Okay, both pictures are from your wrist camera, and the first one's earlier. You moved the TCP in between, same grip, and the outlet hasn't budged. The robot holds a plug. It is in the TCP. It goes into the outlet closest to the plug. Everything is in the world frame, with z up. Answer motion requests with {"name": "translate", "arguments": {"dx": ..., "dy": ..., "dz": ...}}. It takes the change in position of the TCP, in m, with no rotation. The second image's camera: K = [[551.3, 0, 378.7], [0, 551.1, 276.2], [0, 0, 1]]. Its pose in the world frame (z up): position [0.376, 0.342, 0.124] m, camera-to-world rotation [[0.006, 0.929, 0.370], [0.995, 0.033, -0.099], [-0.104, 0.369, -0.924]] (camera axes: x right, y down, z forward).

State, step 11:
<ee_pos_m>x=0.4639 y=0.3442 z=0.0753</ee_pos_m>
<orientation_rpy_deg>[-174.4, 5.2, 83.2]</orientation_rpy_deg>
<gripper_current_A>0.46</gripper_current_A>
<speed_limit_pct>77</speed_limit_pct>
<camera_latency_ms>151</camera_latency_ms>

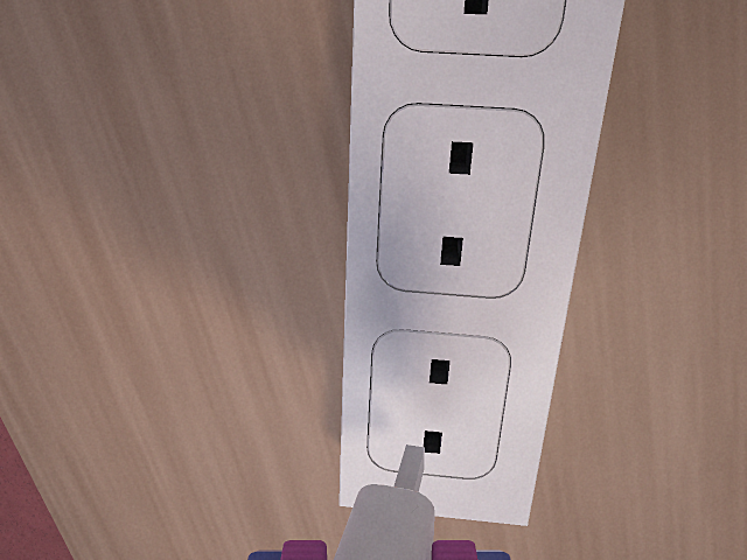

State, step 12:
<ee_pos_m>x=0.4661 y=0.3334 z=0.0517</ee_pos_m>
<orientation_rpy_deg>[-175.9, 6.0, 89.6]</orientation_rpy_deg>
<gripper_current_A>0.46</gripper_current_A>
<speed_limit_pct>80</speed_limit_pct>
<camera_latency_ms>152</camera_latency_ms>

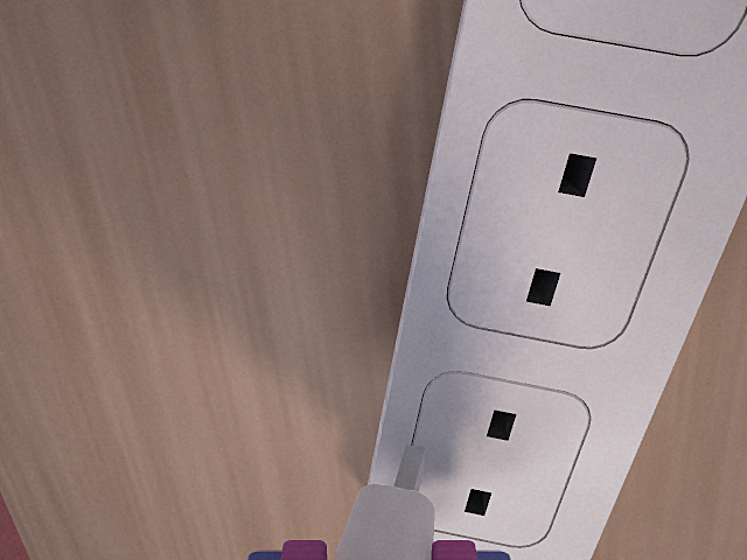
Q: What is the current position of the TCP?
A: x=0.4661 y=0.3334 z=0.0517
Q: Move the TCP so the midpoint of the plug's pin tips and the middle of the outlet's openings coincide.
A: {"name": "translate", "arguments": {"dx": -0.0066, "dy": 0.0163, "dz": -0.0031}}
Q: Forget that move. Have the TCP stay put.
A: {"name": "translate", "arguments": {"dx": 0.0000, "dy": 0.0000, "dz": 0.0000}}
